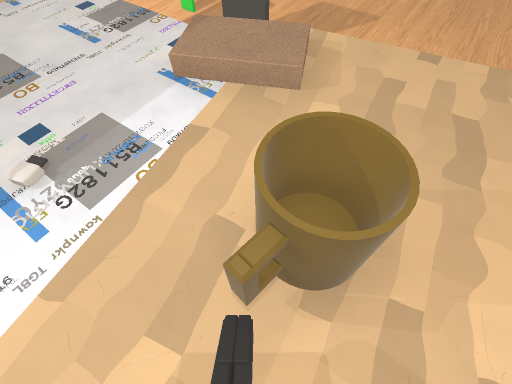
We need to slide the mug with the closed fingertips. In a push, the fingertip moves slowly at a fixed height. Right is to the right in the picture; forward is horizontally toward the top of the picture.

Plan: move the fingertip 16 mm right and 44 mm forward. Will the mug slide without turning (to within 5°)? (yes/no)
no

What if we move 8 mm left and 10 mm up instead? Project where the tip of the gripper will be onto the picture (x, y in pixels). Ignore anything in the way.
(218, 325)

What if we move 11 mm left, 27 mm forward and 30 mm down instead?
(224, 285)

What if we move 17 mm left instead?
(201, 328)

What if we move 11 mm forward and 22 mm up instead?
(235, 293)

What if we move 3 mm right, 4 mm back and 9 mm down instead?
(245, 339)
